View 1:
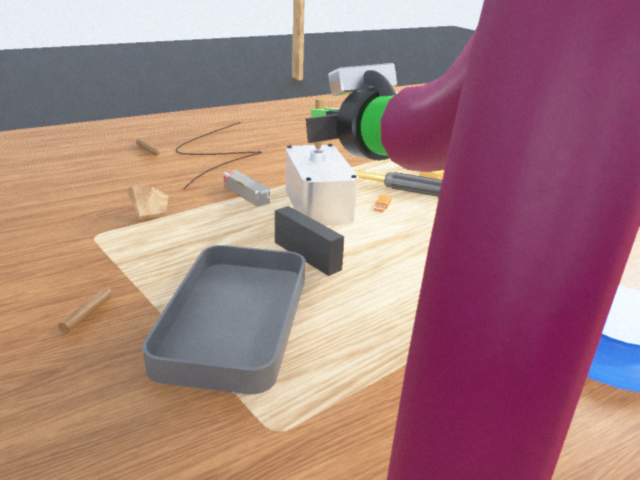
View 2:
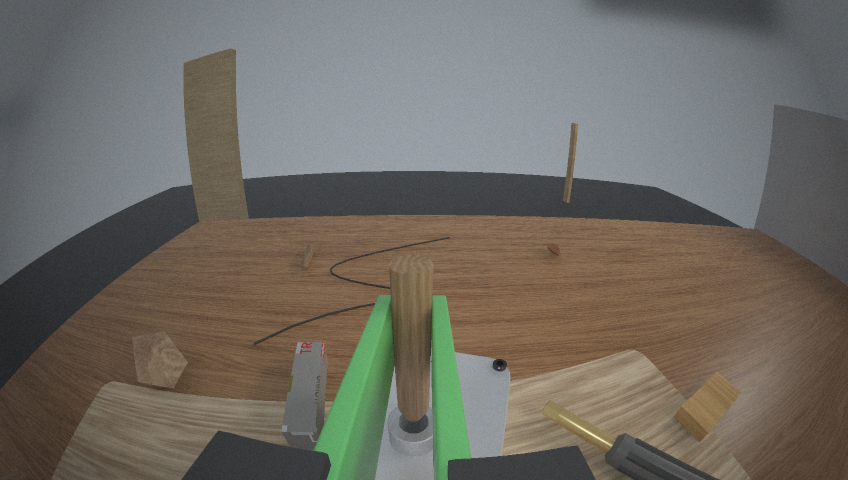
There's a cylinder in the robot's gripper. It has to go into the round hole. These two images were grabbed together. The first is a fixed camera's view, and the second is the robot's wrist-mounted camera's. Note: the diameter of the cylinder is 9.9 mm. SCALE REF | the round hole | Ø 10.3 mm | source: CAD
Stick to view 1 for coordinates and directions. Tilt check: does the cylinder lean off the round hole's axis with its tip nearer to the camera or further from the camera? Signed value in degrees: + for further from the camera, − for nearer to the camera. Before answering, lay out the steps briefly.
If it were straight, the cylinder would be seen about 71° from end-on
It's seen about 71° from end-on
Its top leans 71 - 71 = 0°
Answer: 0
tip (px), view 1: x=318, y=148
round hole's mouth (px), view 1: x=317, y=151
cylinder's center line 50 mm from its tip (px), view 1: x=319, y=104
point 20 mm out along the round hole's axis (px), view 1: x=318, y=134
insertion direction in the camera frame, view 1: [-0.04, 0.88, 0.47]
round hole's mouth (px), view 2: x=413, y=421
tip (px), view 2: x=413, y=415
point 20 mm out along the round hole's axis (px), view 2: x=412, y=384
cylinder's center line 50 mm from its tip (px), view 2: x=411, y=288
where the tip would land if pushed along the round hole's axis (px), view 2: x=413, y=421
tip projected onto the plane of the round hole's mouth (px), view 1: x=317, y=151
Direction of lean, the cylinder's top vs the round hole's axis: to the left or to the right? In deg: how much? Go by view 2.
0 degrees
